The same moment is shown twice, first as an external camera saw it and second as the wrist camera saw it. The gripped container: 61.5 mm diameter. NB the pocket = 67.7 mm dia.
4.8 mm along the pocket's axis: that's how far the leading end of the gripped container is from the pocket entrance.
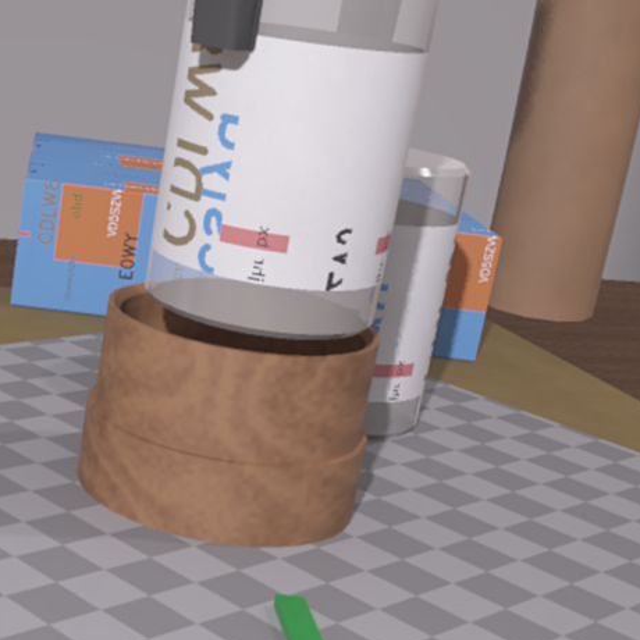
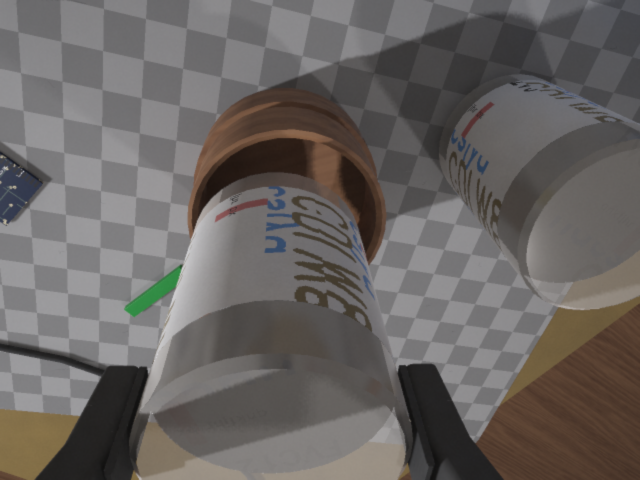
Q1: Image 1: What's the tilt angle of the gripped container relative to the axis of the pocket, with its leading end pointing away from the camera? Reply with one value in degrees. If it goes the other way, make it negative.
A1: 1

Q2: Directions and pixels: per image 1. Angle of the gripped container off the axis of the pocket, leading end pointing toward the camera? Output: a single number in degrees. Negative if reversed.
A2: -1

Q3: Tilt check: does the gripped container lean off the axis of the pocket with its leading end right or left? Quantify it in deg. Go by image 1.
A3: 0 deg

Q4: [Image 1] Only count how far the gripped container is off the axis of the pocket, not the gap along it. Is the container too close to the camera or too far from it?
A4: Too close

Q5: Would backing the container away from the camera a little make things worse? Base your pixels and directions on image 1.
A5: No
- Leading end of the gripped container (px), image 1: (257, 306)
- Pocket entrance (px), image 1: (243, 316)
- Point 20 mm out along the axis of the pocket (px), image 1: (255, 245)
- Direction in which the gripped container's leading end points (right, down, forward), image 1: [-0.12, 0.93, 0.34]
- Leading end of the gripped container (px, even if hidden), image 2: (277, 246)
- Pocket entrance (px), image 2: (288, 226)
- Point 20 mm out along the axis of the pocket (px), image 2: (289, 254)
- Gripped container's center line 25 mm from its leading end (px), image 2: (277, 286)
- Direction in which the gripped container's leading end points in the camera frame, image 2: [-0.07, -0.52, 0.85]
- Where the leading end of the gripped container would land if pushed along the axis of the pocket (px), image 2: (277, 239)
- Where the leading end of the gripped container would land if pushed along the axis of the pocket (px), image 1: (254, 323)

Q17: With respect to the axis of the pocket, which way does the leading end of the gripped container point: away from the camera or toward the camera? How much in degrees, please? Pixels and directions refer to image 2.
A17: 1 deg toward
